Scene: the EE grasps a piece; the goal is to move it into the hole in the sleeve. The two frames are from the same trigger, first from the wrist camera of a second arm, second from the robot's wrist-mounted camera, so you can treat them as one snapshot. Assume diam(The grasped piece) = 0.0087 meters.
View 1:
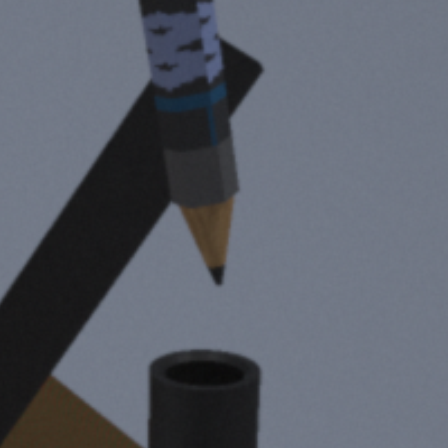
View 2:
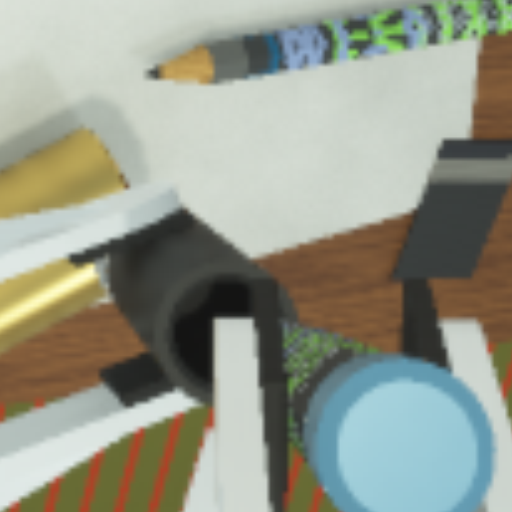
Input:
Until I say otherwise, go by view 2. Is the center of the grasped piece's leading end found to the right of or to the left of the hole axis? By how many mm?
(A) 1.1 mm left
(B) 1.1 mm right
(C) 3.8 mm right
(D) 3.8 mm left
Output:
C
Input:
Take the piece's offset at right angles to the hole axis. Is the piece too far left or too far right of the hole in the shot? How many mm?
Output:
Right, 3.8 mm
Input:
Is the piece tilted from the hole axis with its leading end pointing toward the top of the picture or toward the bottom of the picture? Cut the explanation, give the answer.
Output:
down
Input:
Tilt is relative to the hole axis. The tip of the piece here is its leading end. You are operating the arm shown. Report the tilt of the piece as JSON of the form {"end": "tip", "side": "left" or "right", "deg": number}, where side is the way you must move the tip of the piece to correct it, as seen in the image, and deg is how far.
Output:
{"end": "tip", "side": "left", "deg": 8}
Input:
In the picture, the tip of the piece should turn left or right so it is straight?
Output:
left
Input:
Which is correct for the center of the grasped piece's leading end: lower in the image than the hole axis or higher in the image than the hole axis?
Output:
lower
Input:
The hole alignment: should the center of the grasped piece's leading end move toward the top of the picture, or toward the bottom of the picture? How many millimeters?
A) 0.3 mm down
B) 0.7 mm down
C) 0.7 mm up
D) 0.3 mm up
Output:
C
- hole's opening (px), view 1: [204, 368]
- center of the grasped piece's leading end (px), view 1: [219, 284]
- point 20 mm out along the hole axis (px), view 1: [208, 223]
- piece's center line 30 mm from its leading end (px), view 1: [185, 60]
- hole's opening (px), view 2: [227, 334]
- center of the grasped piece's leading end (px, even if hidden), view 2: [284, 360]
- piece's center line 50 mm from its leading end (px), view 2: [319, 386]
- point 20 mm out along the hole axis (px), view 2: [262, 370]
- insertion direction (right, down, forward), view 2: [-0.07, 0.02, 1.00]
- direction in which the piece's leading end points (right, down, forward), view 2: [0.06, 0.16, 0.98]
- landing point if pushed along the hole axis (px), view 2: [264, 340]
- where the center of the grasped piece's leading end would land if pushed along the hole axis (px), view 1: [216, 360]
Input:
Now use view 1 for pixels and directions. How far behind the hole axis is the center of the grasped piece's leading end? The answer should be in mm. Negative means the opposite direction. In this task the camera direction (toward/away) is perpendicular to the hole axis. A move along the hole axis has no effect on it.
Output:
3.5
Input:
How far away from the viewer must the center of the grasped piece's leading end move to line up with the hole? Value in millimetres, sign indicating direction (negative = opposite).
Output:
-3.5
